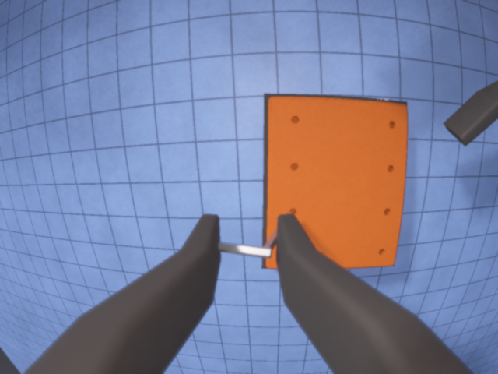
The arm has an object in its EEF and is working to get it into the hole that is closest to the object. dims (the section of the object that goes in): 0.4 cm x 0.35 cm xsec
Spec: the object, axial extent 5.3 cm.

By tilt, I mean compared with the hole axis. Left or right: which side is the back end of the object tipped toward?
Left

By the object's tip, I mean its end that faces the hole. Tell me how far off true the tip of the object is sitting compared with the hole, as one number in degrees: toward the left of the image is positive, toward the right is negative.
-13°

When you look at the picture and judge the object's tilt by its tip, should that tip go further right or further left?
The tip should go further left.

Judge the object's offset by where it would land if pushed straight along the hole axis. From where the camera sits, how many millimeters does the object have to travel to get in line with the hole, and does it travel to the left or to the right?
2.4 mm, to the right

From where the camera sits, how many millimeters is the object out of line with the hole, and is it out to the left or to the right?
2.4 mm, to the left

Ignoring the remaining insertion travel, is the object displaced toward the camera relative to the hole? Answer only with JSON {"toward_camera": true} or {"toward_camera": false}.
{"toward_camera": true}
